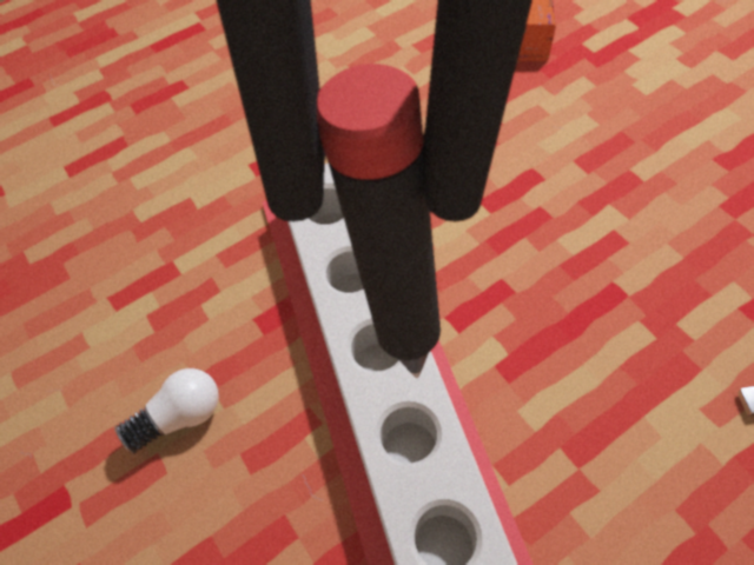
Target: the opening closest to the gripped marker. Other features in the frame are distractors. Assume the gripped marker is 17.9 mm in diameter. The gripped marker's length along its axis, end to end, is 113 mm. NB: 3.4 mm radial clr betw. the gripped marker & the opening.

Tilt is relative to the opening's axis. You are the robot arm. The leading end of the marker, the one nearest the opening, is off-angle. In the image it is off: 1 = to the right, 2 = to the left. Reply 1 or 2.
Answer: 1

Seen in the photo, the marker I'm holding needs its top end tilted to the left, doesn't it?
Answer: No

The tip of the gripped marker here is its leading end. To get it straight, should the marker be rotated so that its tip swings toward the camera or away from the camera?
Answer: Away from the camera

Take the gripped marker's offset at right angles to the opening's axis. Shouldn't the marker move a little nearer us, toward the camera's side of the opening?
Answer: No

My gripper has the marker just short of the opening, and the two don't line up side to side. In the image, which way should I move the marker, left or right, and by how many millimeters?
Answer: Left, 3.9 mm

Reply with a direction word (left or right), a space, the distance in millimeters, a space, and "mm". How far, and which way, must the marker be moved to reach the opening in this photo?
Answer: left 3.9 mm
